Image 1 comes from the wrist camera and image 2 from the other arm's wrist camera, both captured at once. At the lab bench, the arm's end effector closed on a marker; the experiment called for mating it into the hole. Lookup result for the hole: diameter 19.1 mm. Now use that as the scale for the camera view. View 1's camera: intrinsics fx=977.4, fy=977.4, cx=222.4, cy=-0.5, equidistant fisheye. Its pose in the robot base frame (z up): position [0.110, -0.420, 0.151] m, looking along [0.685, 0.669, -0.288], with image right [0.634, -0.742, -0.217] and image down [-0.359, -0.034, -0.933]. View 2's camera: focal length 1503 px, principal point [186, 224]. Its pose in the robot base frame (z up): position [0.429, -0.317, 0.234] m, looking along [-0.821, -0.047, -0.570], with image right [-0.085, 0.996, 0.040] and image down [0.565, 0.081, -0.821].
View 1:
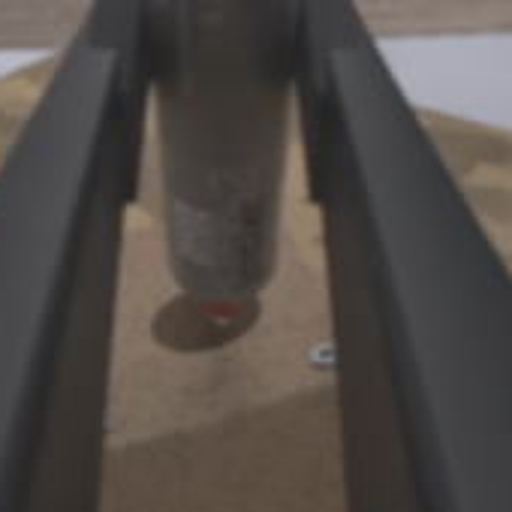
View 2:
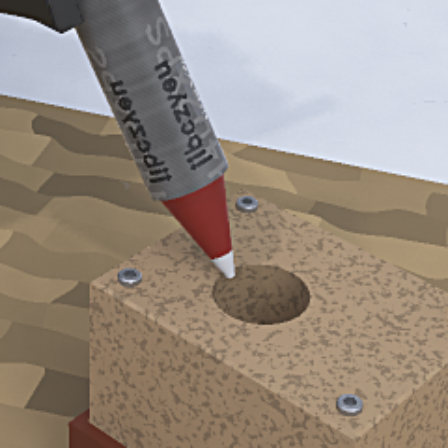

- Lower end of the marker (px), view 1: [222, 321]
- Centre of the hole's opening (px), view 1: [205, 316]
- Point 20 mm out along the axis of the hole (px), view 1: [176, 216]
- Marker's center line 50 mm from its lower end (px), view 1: [222, 130]
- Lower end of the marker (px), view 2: [231, 276]
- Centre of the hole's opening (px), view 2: [261, 293]
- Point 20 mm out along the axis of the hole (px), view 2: [268, 208]
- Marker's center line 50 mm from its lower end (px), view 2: [128, 42]
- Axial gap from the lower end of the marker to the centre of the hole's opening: 2 mm
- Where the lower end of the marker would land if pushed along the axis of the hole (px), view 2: [230, 285]
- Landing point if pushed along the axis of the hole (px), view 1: [225, 332]
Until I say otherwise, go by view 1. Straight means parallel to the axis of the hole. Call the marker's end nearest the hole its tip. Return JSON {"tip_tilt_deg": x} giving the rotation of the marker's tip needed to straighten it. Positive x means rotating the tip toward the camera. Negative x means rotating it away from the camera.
{"tip_tilt_deg": 28.8}
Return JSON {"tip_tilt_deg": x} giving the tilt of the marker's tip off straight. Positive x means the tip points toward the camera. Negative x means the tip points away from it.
{"tip_tilt_deg": -28.8}
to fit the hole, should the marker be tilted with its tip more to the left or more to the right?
right
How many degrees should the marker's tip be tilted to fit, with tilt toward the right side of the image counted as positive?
6.7°
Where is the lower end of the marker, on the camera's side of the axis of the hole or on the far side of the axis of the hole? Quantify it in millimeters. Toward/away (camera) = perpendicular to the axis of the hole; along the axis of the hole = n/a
Camera's side, 6 mm
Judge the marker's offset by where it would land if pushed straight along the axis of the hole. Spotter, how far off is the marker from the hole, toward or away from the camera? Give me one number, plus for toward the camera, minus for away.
+6 mm
